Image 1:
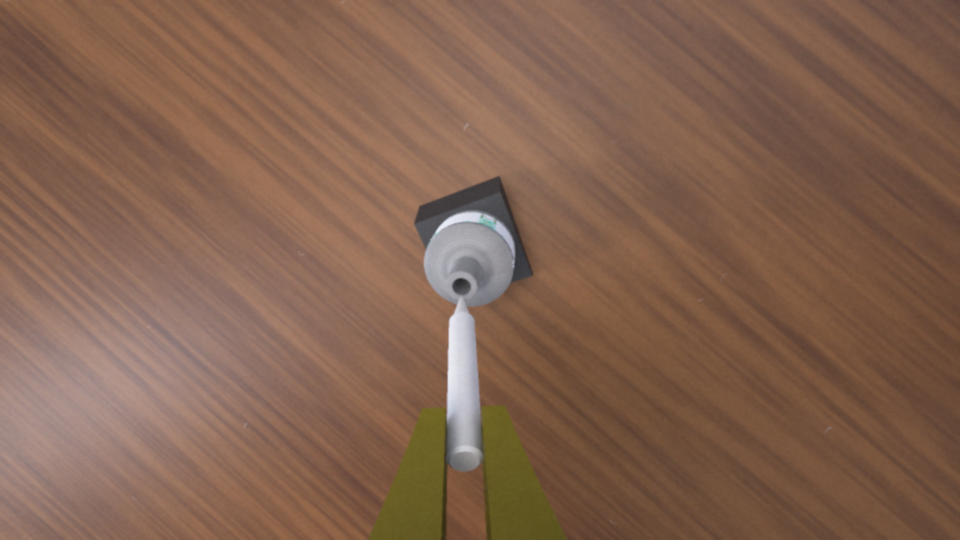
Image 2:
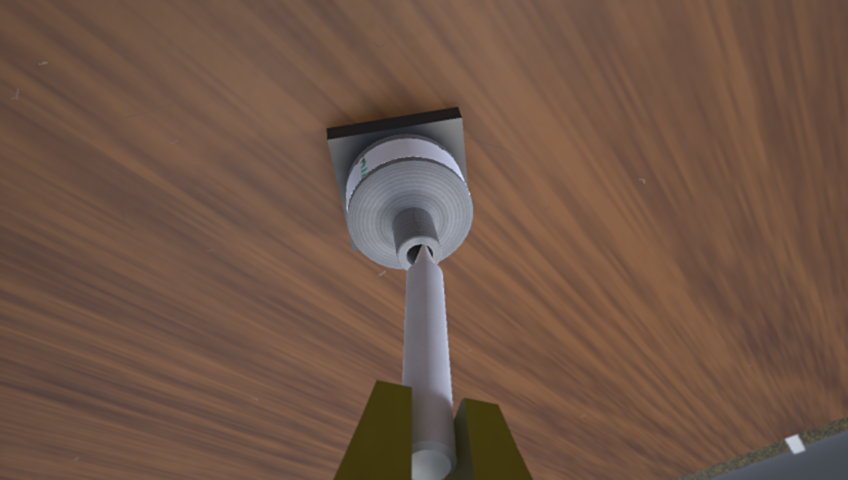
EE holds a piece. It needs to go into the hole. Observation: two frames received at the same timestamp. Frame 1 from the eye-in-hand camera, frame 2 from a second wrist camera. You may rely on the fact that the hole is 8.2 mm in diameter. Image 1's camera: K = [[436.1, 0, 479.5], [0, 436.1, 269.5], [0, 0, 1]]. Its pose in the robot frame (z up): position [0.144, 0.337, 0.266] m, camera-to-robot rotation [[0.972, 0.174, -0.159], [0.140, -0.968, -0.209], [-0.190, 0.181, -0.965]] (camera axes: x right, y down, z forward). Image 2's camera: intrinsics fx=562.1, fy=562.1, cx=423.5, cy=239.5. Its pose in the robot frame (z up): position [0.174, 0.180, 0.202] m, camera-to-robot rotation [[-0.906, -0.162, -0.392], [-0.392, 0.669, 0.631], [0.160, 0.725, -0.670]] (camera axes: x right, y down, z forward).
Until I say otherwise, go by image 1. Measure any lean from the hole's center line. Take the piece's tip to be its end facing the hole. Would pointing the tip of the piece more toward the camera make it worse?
Yes

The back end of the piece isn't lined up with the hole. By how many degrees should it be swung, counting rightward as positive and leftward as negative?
-10°

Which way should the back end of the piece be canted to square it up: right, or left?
It should be canted left.

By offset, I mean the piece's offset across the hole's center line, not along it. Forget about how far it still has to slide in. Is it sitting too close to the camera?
No

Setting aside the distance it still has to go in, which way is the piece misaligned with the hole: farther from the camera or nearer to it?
Farther
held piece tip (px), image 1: [461, 298]
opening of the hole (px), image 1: [461, 286]
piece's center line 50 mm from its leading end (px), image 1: [463, 381]
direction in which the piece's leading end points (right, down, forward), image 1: [-0.05, -0.47, 0.88]
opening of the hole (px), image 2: [419, 255]
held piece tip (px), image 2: [424, 246]
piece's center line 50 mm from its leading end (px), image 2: [426, 353]
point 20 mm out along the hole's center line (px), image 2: [429, 297]
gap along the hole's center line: 2.1 mm
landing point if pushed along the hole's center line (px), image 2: [423, 242]
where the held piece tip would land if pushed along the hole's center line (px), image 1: [462, 296]

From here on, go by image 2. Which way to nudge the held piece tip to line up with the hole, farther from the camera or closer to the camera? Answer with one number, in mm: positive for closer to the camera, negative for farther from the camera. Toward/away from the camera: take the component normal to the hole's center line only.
-4.2
